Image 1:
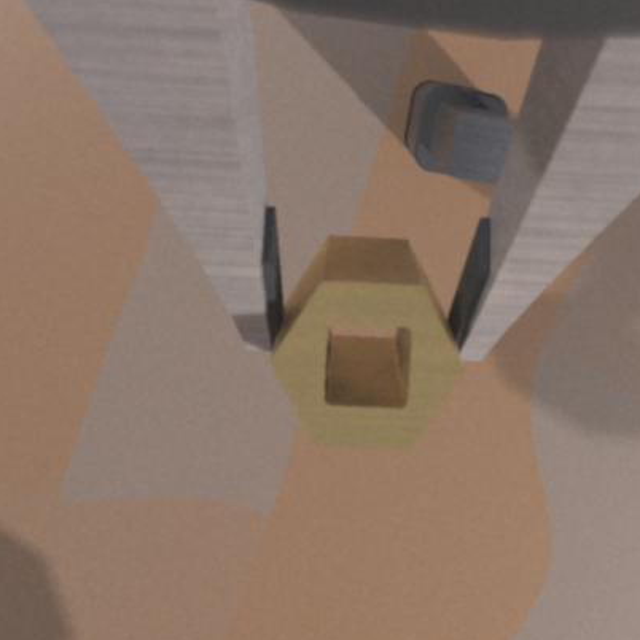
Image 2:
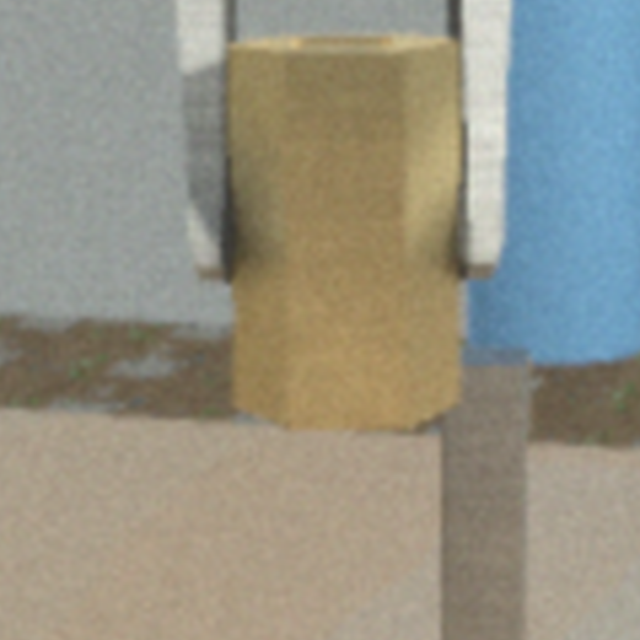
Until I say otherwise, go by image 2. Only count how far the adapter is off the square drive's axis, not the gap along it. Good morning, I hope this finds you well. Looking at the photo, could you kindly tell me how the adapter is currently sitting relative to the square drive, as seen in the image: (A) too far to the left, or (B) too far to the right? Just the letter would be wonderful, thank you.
A
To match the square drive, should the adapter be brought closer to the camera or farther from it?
Farther
